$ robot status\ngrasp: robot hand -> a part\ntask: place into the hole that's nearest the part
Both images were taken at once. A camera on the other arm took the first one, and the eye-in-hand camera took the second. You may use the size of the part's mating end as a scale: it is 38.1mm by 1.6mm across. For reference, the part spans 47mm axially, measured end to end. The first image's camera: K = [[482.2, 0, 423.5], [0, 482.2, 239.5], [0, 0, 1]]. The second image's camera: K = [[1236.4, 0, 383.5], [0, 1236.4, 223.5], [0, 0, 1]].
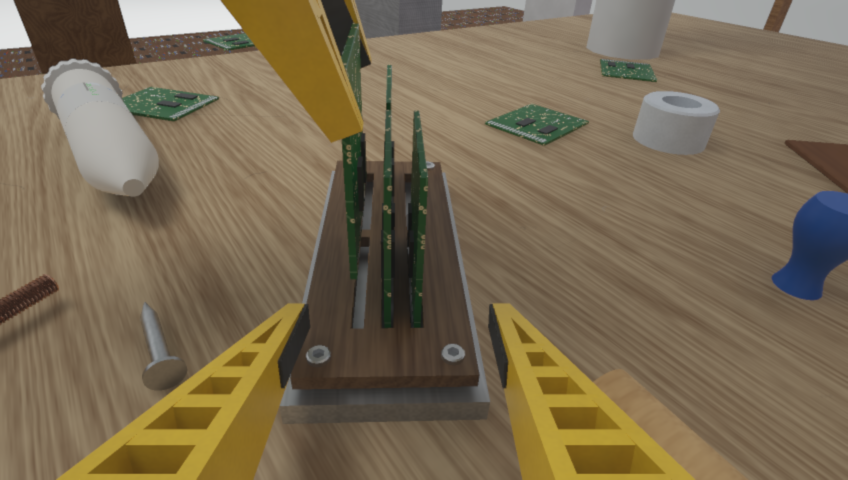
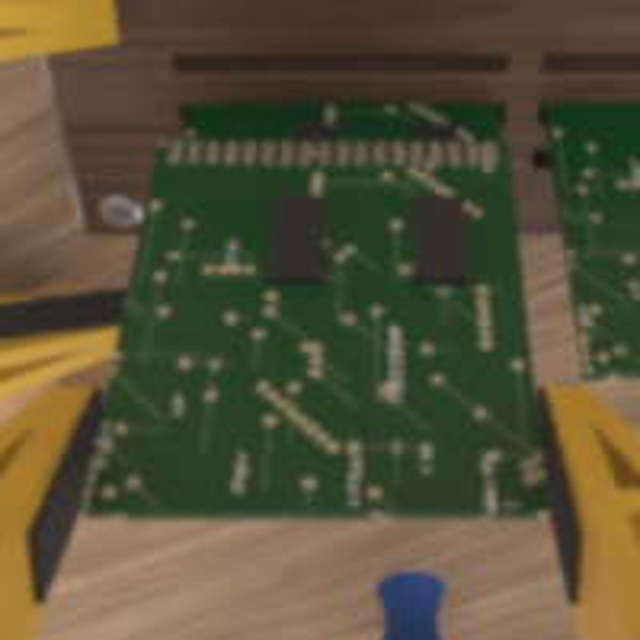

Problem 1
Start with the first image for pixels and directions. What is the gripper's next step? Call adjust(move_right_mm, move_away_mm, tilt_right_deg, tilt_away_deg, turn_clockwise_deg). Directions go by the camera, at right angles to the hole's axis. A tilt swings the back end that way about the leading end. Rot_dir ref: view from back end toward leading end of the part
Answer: adjust(0.3, 0.4, 0, 0, 0)
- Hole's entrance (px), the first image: (361, 276)
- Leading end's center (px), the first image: (358, 233)
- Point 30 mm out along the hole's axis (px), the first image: (357, 180)
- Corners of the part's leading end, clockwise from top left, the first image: (359, 196), (365, 196), (357, 279), (350, 279)
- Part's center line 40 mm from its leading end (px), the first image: (351, 77)
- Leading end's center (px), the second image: (333, 145)
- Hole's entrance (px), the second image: (341, 65)
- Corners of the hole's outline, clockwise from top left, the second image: (172, 55), (509, 54), (507, 75), (175, 76)
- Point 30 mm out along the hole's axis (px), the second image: (334, 244)
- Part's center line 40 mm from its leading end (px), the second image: (318, 445)
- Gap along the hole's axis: 15 mm
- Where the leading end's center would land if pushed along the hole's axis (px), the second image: (337, 63)
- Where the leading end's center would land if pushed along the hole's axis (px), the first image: (360, 277)
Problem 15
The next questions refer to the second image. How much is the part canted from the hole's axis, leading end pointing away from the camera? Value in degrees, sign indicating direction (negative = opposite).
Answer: 0
